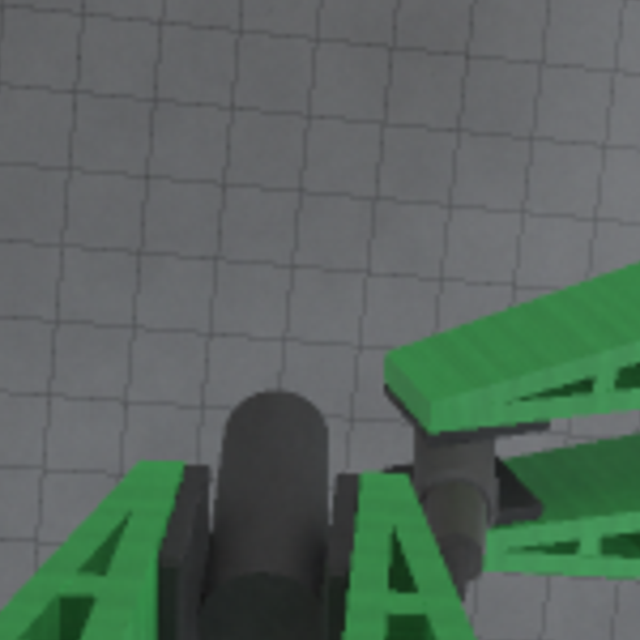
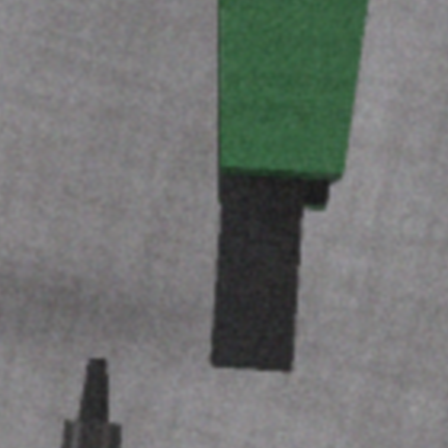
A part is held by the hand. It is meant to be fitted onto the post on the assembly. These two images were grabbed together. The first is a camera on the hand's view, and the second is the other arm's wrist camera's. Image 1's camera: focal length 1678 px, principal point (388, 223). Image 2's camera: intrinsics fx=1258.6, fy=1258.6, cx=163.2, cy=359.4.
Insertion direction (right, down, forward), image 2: [-0.07, 0.99, -0.08]
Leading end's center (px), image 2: (251, 369)
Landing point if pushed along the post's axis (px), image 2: (250, 380)
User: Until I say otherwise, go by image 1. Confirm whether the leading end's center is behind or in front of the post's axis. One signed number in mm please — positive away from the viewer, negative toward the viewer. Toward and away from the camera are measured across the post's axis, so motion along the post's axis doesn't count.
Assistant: -16.5
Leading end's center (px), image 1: (276, 436)
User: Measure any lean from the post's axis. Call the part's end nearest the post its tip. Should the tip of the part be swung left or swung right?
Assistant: It should be swung right.
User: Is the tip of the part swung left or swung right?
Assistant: It's swung left.
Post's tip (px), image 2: (97, 358)
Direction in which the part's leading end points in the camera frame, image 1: [-0.03, -0.34, 0.94]
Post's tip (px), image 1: (455, 595)
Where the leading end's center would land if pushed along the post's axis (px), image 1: (277, 430)
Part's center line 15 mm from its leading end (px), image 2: (259, 246)
